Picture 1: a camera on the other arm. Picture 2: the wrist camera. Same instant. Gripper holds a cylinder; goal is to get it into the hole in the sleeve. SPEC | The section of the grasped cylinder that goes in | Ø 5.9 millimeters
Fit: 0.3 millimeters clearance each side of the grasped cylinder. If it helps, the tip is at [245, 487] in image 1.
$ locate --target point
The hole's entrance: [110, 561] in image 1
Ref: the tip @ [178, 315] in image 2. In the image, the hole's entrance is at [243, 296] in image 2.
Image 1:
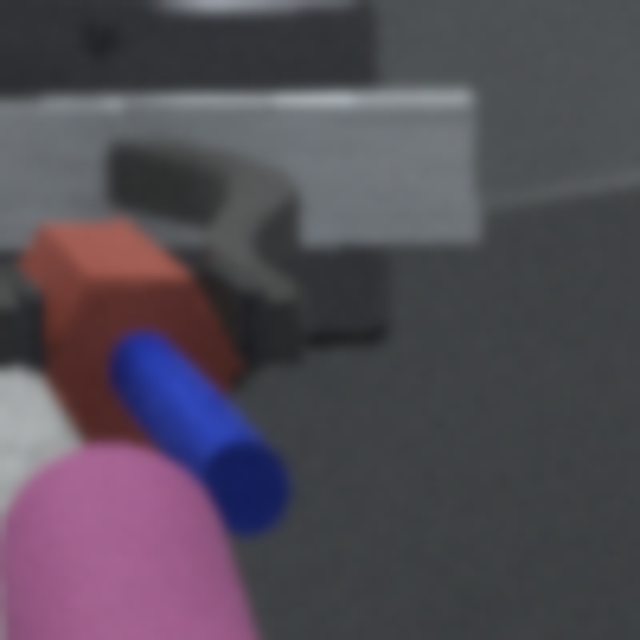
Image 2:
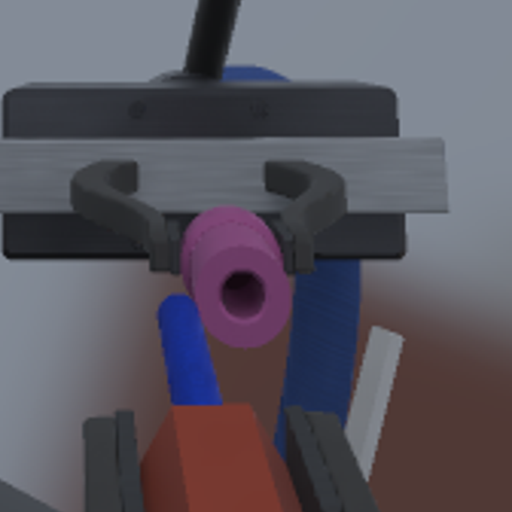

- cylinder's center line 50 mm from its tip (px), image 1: [117, 339]
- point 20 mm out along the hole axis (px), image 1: [80, 420]
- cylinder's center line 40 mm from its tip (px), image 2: [214, 484]
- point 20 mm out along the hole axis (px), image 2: [255, 330]
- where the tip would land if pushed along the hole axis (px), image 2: [176, 298]
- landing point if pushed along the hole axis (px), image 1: [273, 566]
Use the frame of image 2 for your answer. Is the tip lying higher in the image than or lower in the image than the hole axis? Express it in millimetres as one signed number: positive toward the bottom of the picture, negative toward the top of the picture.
0
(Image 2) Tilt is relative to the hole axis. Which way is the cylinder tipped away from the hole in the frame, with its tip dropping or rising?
rising
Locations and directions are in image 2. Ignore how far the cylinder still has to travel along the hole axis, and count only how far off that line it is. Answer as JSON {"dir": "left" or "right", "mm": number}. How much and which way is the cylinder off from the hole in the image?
{"dir": "left", "mm": 10}
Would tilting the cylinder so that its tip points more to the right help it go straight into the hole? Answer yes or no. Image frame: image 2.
yes
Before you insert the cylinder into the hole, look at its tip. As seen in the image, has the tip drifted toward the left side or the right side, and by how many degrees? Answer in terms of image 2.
The left side, 4 degrees
